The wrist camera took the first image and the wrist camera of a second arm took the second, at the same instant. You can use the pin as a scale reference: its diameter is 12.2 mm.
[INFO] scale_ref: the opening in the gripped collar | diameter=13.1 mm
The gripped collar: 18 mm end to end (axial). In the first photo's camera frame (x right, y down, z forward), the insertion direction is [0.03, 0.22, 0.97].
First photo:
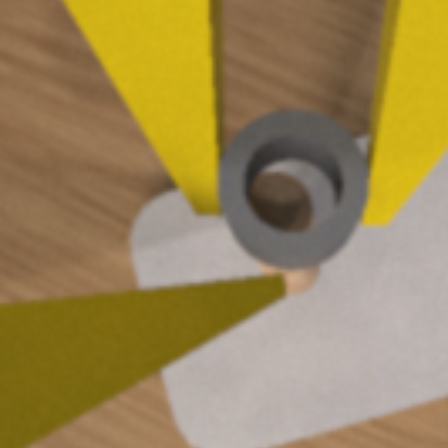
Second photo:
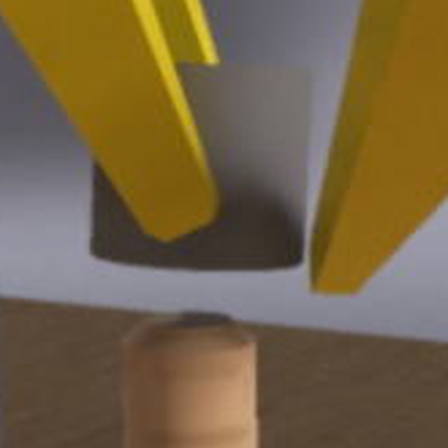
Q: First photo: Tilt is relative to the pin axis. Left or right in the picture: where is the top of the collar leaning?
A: Right
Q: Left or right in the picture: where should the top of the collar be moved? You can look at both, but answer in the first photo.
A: Left
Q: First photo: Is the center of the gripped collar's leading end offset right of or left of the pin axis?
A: Right
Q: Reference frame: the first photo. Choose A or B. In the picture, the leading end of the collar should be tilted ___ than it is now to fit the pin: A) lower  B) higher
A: A
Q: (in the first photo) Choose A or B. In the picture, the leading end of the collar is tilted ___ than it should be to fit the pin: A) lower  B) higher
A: B
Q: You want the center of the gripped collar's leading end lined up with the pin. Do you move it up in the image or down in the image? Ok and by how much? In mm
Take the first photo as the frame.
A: 0.5 mm up
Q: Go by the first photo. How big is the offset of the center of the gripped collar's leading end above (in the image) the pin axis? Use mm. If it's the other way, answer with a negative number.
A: -0.5
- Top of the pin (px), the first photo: (272, 207)
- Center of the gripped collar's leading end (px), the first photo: (292, 203)
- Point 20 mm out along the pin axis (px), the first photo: (263, 177)
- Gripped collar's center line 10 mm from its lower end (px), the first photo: (292, 192)
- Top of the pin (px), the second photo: (188, 319)
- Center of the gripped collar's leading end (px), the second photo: (196, 259)
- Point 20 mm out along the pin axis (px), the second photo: (183, 102)
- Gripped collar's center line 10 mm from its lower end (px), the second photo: (200, 152)
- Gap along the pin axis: 5.1 mm
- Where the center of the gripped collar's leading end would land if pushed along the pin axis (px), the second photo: (197, 312)
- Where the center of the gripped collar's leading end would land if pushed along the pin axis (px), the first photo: (293, 210)
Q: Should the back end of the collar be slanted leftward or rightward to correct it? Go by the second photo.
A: It should be slanted leftward.
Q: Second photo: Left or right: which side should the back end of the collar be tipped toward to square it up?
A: Left
